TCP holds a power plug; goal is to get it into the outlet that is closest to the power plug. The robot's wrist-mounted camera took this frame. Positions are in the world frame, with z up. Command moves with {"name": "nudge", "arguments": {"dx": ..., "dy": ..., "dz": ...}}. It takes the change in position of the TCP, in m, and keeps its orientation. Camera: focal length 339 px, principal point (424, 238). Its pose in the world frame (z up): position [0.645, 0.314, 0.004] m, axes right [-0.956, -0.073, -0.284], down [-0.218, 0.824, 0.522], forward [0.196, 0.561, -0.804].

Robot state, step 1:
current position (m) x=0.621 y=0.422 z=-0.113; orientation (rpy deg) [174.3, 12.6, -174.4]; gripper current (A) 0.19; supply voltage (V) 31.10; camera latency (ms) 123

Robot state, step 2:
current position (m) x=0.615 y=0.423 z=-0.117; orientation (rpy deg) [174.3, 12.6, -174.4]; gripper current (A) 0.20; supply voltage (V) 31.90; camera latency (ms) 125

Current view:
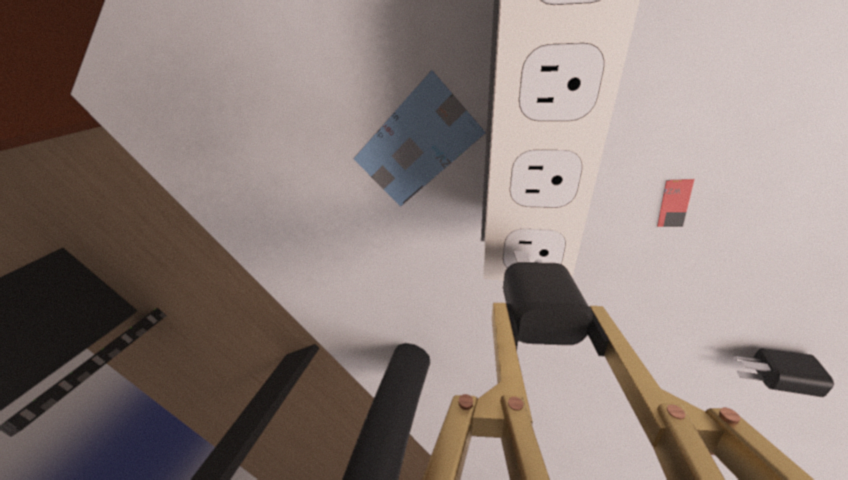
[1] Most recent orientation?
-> [174.3, 12.6, -174.4]

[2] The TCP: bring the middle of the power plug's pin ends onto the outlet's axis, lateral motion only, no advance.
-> {"name": "nudge", "arguments": {"dx": -0.004, "dy": -0.002, "dz": 0.000}}
